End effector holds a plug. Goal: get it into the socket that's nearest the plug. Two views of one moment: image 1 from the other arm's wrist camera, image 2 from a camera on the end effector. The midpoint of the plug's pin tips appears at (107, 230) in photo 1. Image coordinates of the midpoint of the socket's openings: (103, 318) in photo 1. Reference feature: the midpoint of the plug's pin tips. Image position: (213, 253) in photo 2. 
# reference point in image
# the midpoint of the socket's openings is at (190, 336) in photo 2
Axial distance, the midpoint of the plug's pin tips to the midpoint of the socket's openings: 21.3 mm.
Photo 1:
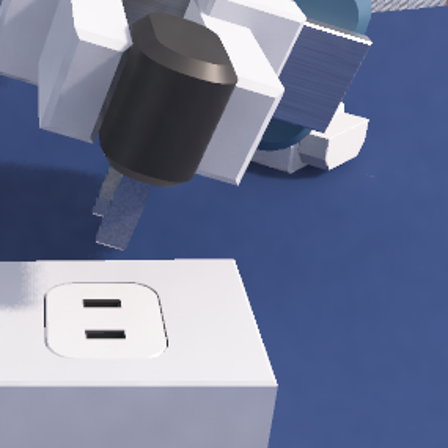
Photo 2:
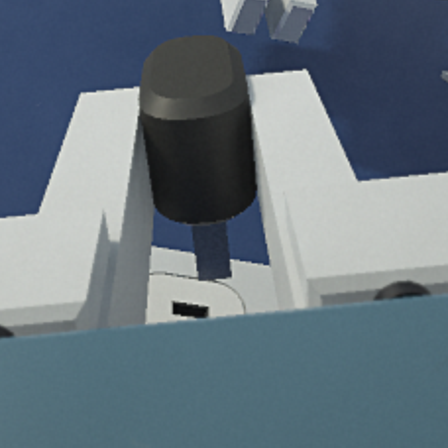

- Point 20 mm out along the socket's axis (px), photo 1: (107, 236)
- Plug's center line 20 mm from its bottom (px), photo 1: (144, 142)
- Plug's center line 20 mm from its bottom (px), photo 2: (203, 165)
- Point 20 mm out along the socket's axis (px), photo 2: (212, 258)
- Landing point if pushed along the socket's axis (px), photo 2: (190, 335)
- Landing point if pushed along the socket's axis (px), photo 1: (103, 318)
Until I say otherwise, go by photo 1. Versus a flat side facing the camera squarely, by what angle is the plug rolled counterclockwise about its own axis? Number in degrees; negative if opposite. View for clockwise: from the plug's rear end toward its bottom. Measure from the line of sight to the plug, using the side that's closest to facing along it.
13.5
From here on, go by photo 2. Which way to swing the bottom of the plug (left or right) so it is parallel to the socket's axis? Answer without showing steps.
Left
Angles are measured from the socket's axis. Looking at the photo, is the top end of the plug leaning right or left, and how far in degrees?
Left, 17.9°
